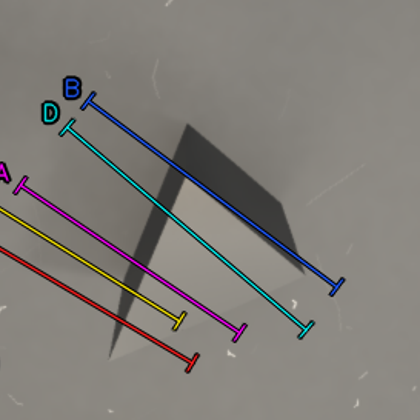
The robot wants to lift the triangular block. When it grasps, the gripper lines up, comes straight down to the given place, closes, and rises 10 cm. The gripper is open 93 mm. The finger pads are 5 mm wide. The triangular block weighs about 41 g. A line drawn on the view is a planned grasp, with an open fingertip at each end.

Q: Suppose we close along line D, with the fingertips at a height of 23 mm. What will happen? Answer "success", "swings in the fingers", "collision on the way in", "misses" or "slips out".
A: success
